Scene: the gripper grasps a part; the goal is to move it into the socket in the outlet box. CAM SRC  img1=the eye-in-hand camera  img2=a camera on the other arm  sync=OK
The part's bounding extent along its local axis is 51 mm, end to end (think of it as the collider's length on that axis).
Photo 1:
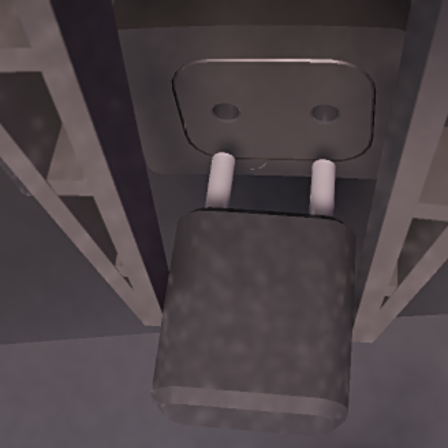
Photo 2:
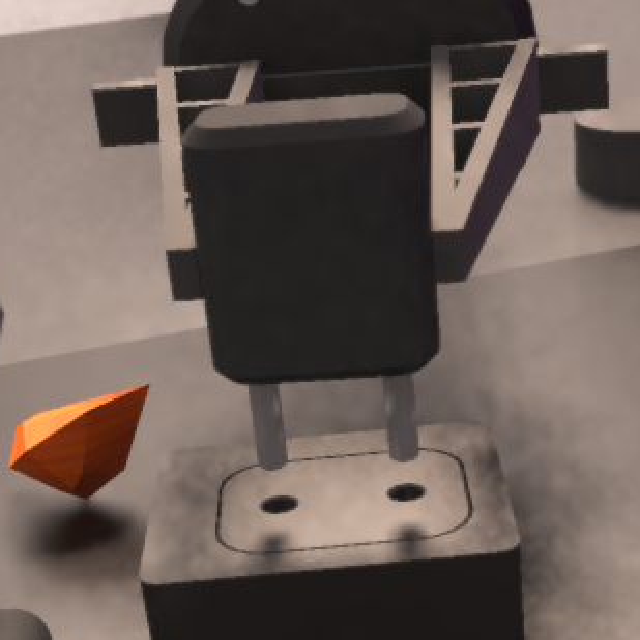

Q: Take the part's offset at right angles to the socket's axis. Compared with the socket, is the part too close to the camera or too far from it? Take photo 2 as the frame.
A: Too close

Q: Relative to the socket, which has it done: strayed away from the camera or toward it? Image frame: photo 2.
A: toward

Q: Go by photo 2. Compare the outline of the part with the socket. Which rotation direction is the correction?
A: Counterclockwise

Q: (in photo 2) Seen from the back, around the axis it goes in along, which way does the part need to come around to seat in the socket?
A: Counterclockwise
